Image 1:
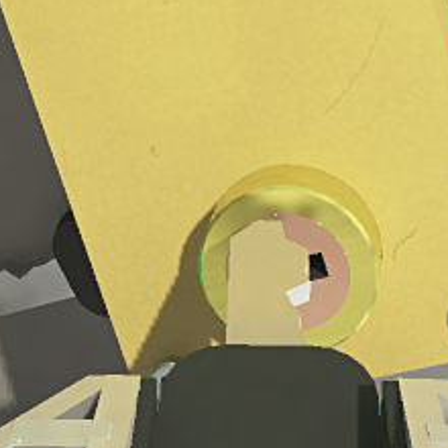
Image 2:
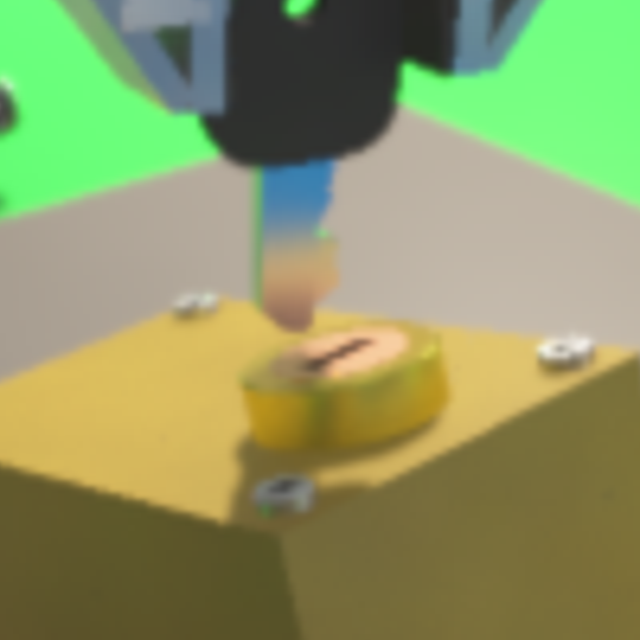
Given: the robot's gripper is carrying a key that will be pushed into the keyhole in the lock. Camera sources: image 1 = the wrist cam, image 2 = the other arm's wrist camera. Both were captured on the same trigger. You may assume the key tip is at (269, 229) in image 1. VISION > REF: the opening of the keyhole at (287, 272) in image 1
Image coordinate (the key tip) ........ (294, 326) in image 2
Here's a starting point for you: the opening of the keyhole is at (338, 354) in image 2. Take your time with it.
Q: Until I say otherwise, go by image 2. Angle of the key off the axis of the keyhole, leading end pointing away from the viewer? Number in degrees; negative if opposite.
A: 12
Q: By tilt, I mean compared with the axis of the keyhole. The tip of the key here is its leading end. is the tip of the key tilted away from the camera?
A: yes
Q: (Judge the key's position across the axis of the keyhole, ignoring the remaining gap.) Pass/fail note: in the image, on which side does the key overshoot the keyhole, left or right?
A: Left
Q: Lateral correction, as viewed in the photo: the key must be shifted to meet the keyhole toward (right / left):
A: Right
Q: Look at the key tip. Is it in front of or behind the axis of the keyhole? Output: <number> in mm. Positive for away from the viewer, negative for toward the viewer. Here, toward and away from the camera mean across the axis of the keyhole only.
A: 5.4
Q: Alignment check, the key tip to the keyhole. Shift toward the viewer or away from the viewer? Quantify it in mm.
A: 5.4 mm toward
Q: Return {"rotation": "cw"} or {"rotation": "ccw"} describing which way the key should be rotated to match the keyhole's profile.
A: {"rotation": "ccw"}
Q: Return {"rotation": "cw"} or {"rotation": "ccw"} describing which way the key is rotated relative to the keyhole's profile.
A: {"rotation": "cw"}
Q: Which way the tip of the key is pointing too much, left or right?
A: It points too much to the left.
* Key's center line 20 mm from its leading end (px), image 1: (269, 362)
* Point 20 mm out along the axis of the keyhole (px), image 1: (263, 365)
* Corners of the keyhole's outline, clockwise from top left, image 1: (245, 269), (321, 251), (329, 276), (254, 293)
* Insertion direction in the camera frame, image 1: [0.15, -0.18, 0.97]
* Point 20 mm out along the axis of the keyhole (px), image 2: (298, 170)
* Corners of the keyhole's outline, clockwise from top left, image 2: (294, 367), (360, 337), (380, 340), (314, 370)
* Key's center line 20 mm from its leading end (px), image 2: (298, 153)
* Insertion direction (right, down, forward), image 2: [0.22, 0.94, 0.26]
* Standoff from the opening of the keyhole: 2.3 mm
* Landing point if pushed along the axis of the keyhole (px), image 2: (299, 347)
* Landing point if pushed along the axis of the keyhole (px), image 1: (272, 220)
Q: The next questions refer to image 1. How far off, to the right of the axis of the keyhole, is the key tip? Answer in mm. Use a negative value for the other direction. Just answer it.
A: -3.3
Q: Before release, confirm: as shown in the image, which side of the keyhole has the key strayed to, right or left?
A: Left
